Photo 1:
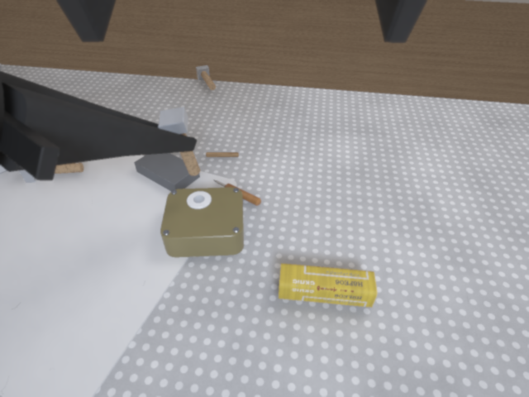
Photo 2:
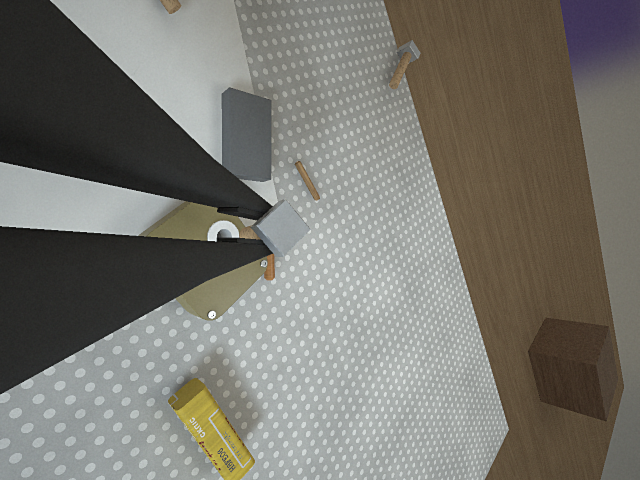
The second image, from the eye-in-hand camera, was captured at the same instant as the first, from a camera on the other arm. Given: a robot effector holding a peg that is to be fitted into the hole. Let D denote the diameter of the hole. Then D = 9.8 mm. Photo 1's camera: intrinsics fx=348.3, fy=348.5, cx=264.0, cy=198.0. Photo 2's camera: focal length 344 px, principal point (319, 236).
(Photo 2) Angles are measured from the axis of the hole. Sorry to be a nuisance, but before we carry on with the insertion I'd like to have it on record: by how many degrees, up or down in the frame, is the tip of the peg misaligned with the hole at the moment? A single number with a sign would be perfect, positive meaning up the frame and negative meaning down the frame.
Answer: -2°
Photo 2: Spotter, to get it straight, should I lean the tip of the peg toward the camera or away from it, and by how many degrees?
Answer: Toward the camera, 11°
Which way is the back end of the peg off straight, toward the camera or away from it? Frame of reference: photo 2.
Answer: Toward the camera, by 11°.
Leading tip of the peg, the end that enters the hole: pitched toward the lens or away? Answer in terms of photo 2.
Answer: Away
